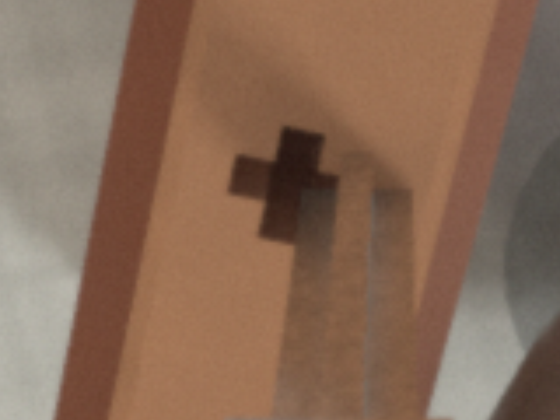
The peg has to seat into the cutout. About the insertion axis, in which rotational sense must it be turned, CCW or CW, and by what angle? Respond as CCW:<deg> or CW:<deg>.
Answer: CW:13.2
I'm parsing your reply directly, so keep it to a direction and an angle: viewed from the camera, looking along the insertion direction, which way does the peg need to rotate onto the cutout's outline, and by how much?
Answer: clockwise 13.2°
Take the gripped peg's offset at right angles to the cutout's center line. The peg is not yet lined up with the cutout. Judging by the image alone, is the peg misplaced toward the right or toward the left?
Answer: Toward the right
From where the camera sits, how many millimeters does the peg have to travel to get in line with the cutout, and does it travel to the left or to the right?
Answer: 4.9 mm, to the left
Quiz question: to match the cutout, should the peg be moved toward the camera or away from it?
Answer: Toward it
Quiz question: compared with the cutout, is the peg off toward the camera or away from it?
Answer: Away from it
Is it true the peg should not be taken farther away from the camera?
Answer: Yes
